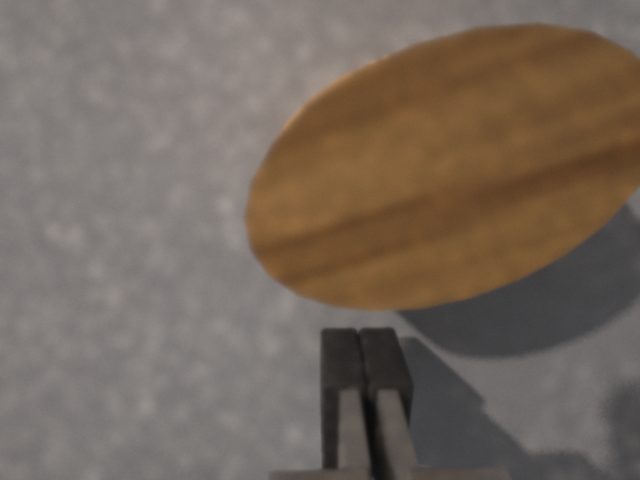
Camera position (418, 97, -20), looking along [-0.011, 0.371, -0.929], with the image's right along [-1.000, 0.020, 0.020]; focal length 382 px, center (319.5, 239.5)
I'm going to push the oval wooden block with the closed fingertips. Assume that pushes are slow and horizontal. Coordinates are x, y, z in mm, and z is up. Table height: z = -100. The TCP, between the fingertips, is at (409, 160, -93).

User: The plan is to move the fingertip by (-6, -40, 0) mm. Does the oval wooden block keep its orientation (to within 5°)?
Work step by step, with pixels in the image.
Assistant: The push goes from (355, 371) to (390, 213).
In the image, it goes mostly up.
The center of mass is at (416, 164). Projected to the push's height, it's at (404, 156).
The push's line passes through the center of mass.
Pushing up, through the center of mass, slides it with almost no turn.
Answer: Yes

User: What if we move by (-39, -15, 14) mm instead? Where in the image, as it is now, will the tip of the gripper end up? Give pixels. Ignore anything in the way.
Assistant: (566, 355)

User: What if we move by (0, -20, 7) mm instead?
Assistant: (361, 317)

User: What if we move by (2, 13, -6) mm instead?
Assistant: (346, 397)
